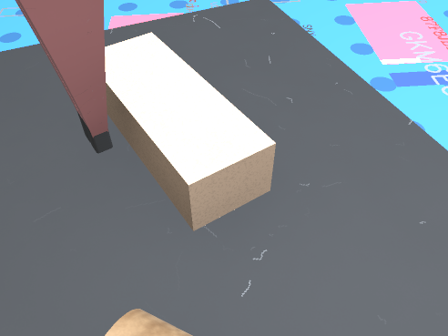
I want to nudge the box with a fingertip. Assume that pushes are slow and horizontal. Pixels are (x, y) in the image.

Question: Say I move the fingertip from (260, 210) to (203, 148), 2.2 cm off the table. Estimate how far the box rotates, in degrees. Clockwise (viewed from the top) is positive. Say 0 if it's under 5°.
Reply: 0
